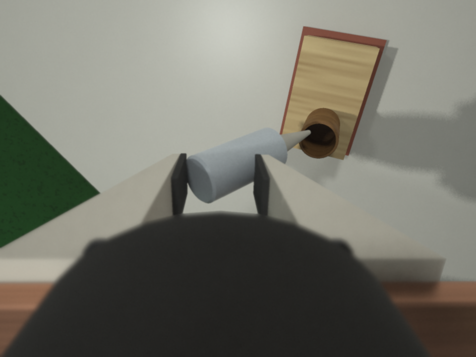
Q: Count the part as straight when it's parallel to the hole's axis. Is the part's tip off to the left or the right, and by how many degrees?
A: The right, 29°
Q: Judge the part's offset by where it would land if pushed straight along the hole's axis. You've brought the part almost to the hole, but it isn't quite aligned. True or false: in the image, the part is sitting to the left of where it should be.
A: True
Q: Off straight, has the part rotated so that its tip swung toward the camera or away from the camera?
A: Toward the camera
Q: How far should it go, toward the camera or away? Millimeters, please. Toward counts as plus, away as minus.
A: -5.0 mm
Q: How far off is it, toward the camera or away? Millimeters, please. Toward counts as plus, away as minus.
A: +5.0 mm
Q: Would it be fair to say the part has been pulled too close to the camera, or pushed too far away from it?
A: pulled
